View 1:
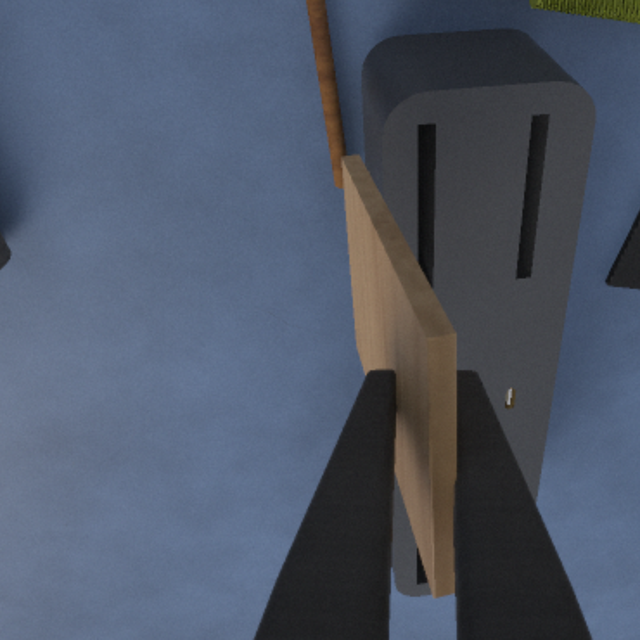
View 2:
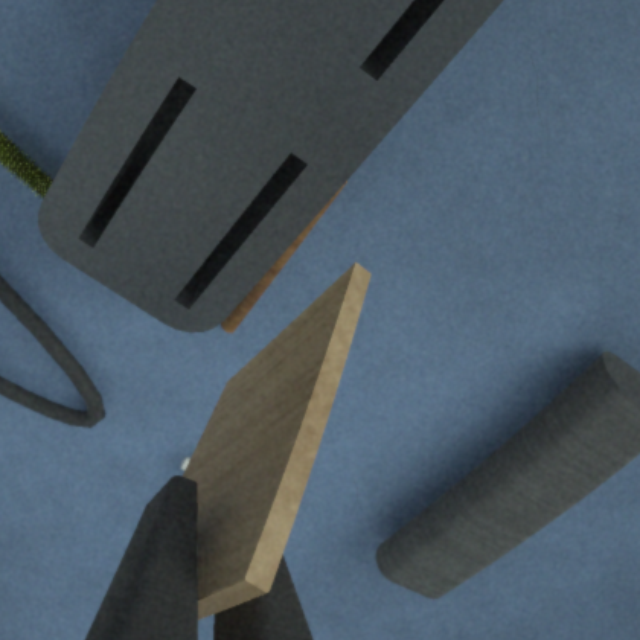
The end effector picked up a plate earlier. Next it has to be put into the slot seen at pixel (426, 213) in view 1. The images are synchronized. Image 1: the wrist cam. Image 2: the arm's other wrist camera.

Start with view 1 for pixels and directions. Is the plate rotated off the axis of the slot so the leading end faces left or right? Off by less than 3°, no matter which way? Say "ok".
Left
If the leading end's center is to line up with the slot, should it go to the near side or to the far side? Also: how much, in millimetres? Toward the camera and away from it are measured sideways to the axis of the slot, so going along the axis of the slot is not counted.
5.2 mm to the far side
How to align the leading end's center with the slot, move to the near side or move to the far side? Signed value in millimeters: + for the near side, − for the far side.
-5.2
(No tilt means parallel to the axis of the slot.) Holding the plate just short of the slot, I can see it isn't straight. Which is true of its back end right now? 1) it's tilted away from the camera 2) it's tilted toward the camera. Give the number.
2
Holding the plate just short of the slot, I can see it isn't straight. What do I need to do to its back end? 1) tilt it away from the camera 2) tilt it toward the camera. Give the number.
1
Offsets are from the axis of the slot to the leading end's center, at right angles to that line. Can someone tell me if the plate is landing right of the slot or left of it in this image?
It's landing left of it.
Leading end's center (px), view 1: [357, 255]
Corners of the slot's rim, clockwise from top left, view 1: [417, 124], [436, 123], [433, 288], [417, 290]
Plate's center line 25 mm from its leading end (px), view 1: [381, 318]
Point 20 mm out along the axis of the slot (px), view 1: [444, 261]
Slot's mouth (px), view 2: [235, 237]
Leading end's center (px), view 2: [292, 333]
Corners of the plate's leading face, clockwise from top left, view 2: [227, 381], [356, 261], [371, 273], [240, 390]
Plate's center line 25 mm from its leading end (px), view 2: [255, 423]
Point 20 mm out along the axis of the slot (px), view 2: [216, 289]
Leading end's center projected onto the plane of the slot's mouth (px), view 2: [301, 288]
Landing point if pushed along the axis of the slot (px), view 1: [349, 216]
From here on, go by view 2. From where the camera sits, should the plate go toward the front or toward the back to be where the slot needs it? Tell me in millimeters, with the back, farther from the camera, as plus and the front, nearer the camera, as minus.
-8.0 mm
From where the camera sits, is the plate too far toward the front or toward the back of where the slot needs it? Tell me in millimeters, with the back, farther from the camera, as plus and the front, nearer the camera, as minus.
+8.0 mm
